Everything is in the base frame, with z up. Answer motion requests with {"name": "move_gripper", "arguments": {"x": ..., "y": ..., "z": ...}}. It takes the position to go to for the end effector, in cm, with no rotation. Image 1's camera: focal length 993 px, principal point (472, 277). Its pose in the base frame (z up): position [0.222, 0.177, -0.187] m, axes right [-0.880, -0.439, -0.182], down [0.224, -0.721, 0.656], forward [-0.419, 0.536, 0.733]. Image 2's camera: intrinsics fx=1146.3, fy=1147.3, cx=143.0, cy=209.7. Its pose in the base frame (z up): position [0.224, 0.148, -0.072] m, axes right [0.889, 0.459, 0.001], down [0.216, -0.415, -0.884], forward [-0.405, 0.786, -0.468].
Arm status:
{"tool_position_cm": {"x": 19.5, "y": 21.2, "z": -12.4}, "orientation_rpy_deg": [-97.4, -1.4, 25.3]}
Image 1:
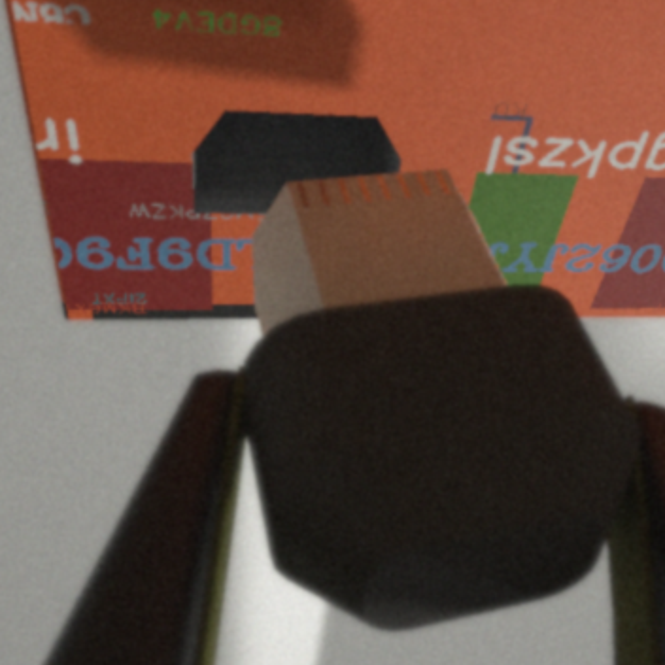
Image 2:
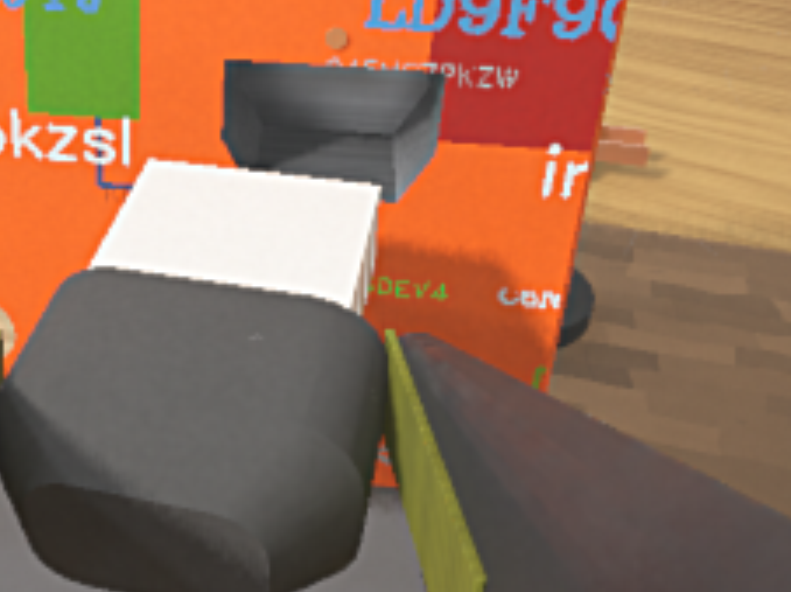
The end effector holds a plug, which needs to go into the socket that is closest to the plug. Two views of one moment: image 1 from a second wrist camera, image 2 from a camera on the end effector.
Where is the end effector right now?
{"x": 19.5, "y": 21.2, "z": -12.4}
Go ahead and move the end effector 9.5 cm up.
{"name": "move_gripper", "arguments": {"x": 19.5, "y": 21.2, "z": -2.9}}
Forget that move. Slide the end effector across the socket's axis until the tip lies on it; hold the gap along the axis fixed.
{"name": "move_gripper", "arguments": {"x": 20.0, "y": 21.4, "z": -12.0}}
